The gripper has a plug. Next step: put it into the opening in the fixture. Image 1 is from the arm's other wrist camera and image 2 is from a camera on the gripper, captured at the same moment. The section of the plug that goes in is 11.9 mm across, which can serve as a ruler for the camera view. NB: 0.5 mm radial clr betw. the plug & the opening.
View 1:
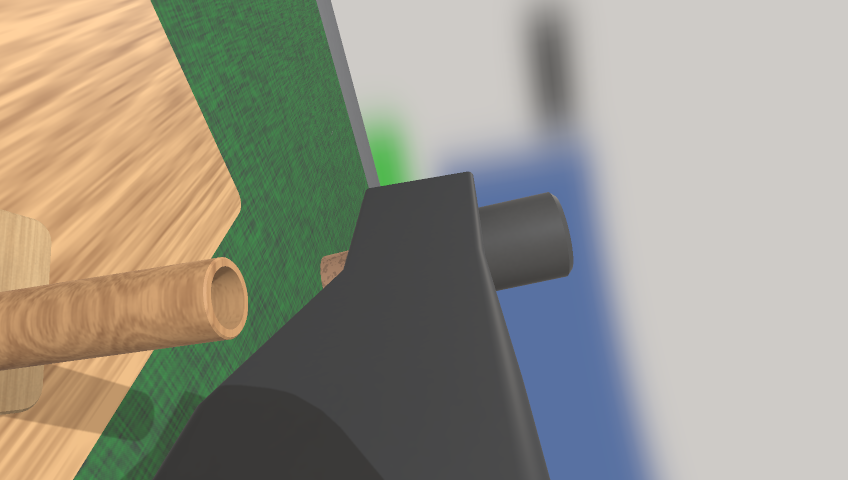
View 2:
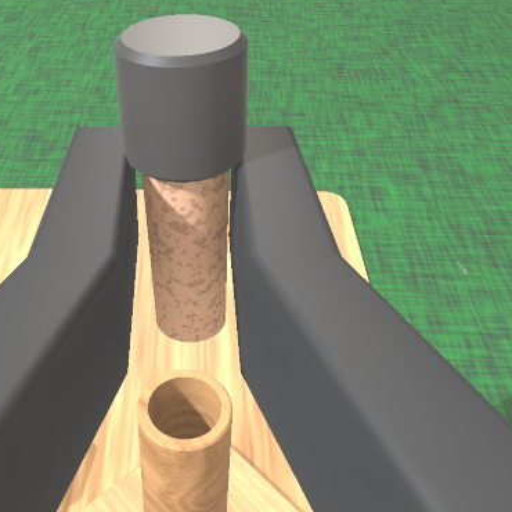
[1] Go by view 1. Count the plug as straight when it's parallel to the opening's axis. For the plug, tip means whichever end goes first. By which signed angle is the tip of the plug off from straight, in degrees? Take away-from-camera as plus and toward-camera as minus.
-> -2°
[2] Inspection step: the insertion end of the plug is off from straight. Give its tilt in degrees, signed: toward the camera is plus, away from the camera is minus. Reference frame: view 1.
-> 2°
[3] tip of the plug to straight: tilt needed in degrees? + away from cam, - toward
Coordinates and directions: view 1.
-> +2°
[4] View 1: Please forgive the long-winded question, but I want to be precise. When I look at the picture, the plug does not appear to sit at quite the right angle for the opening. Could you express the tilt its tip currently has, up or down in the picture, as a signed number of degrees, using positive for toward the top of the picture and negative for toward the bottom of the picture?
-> -4°
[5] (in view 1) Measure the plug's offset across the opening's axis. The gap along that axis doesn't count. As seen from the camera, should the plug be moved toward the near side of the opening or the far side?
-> near
